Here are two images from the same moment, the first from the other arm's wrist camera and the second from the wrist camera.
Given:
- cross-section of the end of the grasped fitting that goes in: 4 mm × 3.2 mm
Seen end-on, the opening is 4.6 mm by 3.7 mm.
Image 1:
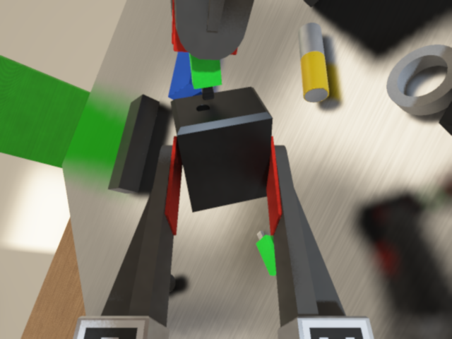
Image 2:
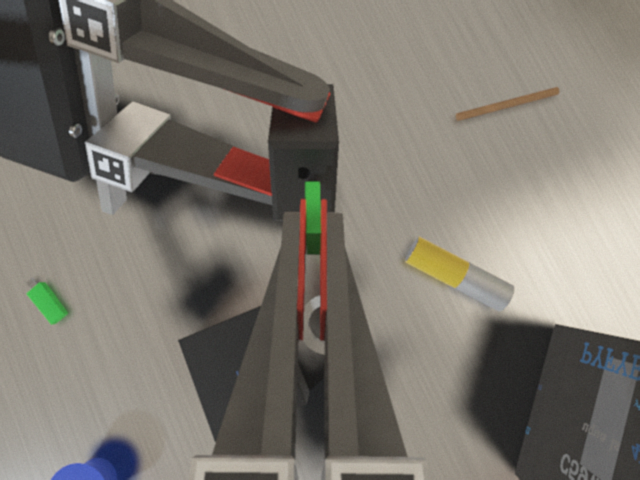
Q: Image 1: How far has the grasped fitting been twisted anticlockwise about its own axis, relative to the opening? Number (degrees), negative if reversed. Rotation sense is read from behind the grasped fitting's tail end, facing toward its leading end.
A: 0
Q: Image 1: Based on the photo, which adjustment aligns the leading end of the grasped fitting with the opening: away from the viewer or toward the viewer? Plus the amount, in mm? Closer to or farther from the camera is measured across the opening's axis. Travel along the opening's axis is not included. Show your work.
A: Image 1: leading end at [208, 98], opening at [203, 108]
Image 2: leading end at [312, 183], opening at [302, 173]
Let g be the gap along the axis, d the offset away from image 1's camera, and s the offset to the right in image 1
s ≈ 2.1 mm
In image 1 it looks 3.1 mm out along the axis: 0.85 g + 0.52 d - 0.01 s = 3.1
In image 2 it looks 2.8 mm across the axis (right is positive): 0.99 d - 0.11 s = 2.8
Solving: g = 1.8 mm, d = 3.1 mm
So: 3.1 mm toward
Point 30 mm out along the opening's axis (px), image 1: [191, 10]
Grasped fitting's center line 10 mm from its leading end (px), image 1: [205, 69]
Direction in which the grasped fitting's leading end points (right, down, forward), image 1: [0.05, 0.74, 0.67]
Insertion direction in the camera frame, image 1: [0.06, 0.73, 0.68]
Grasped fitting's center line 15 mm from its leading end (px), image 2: [313, 216]
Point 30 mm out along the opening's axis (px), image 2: [302, 243]
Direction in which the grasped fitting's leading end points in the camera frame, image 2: [-0.02, -0.70, 0.72]
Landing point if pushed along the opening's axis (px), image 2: [312, 180]
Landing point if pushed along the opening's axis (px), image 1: [208, 102]
